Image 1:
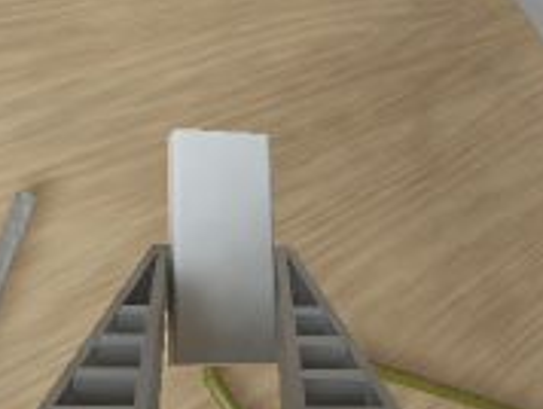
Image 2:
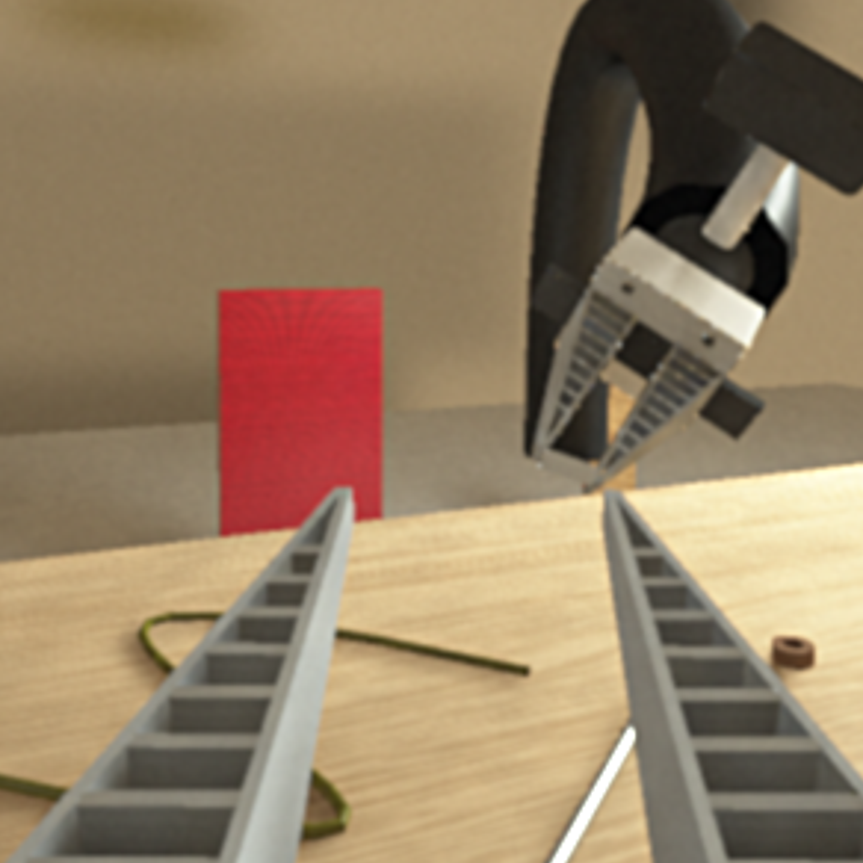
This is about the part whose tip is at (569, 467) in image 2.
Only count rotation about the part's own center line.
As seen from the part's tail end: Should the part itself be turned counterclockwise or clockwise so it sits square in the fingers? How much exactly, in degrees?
Counterclockwise, 15 degrees

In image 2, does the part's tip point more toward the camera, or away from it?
Toward

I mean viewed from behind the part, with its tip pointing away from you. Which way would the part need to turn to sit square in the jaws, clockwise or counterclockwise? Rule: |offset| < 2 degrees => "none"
Counterclockwise

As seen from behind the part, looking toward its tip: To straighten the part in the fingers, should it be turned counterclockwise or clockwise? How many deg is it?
Counterclockwise, 15 degrees
